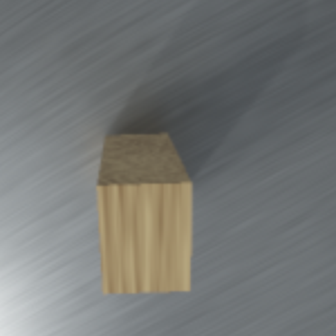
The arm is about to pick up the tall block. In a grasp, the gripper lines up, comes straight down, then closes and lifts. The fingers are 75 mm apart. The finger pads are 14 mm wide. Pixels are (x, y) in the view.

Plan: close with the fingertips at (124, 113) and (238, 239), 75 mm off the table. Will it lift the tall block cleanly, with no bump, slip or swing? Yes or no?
No
